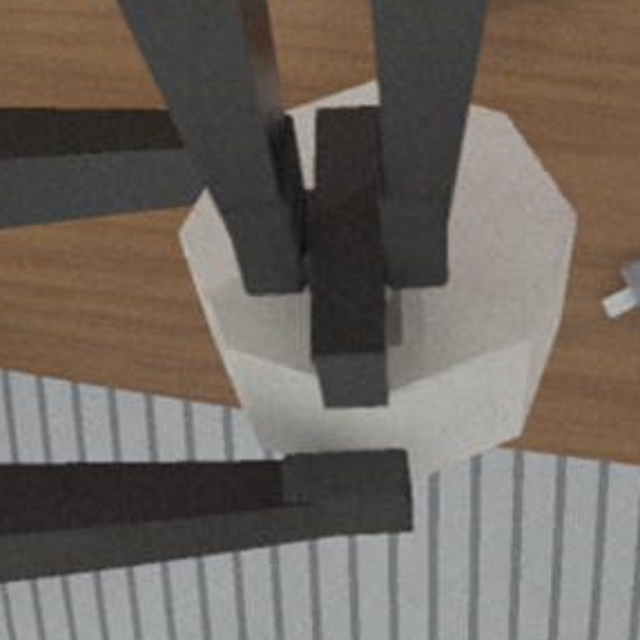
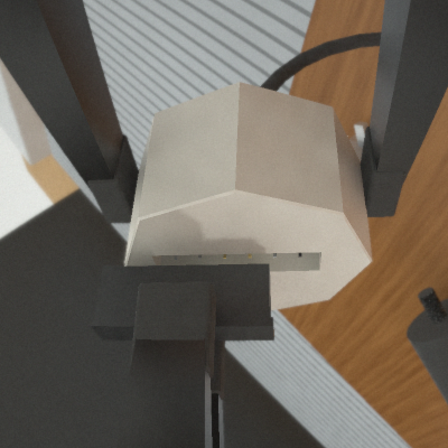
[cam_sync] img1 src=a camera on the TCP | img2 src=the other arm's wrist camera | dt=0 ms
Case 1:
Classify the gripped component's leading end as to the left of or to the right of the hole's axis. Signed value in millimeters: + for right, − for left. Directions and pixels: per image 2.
-12
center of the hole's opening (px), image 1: (368, 233)
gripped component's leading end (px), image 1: (355, 286)
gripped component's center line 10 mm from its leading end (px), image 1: (350, 243)
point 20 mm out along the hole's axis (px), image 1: (358, 143)
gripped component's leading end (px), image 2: (186, 273)
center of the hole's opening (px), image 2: (237, 263)
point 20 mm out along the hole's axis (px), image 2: (235, 343)
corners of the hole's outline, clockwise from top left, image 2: (151, 255), (321, 252), (319, 270), (159, 273)
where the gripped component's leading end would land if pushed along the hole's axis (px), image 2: (187, 261)
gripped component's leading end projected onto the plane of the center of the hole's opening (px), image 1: (357, 298)
